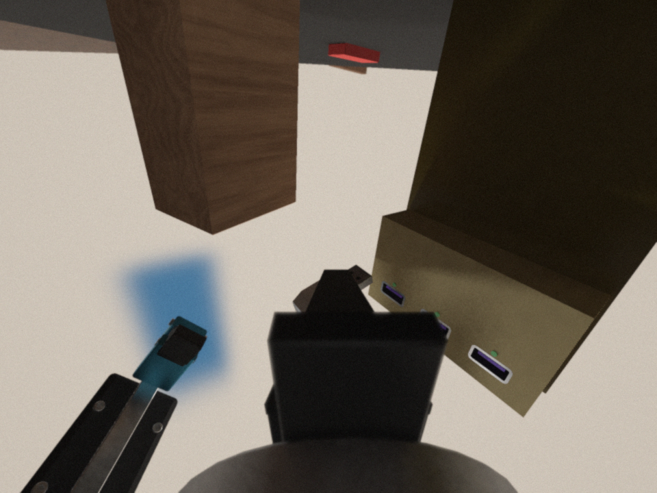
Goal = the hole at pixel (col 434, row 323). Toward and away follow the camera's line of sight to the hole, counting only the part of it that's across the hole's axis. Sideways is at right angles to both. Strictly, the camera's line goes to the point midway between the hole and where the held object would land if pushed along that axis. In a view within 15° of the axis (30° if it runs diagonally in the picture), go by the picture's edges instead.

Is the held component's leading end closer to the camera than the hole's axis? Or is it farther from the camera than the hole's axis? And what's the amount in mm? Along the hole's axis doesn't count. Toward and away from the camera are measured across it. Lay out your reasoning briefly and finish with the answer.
Tip at (364, 273), hole at (434, 323)
Gap along the axis ≈ 6.6 mm
Pushed straight in, it lands at (374, 269)
Its miss has a component of 26.0 px farther from the camera
Scale that way ≈ 1.53 px/mm
Offset = 26.0 / 1.53 = 17.0 mm
=> Farther, 17.0 mm
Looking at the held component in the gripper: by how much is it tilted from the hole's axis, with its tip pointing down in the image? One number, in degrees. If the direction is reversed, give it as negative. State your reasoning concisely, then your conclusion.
Tip at (364, 273)
10 mm back along its center line: (348, 283)
If it were straight, that would be at (348, 279)
The difference has a component of 2.9 px down in the image
At about 2.16 px/mm, that's 2.9 / 2.16 = 1.3 mm
Its back end leans asin(1.3 / 10) = 7° that way, so its tip points up in the image
=> -7
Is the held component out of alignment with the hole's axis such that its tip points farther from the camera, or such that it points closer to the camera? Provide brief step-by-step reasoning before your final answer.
If it were straight, the held component would be seen about 51° from end-on
It's seen about 65° from end-on
Its back end leans 65 - 51 = 14° farther from the camera, so its tip points closer to the camera
=> Closer
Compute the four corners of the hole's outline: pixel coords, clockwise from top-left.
(423, 310), (449, 329), (445, 338), (420, 319)
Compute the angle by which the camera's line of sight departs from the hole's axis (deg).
44°
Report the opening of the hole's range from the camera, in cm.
12.7 cm
